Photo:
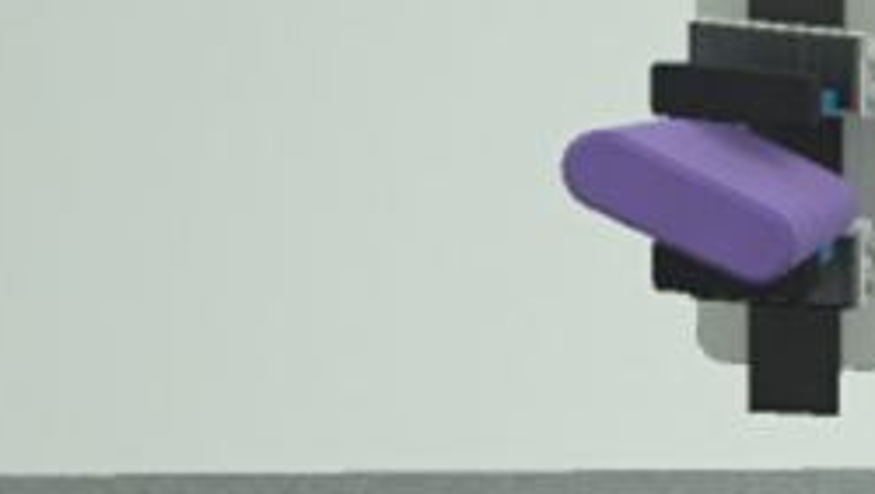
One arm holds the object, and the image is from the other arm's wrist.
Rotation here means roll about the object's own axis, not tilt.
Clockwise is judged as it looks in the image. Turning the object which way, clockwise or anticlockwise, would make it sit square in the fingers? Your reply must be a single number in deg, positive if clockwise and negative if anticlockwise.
-24

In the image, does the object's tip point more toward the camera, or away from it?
toward

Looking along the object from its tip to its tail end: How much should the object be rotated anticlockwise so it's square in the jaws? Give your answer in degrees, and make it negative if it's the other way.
24

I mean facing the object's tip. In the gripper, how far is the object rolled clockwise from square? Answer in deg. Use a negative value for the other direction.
24
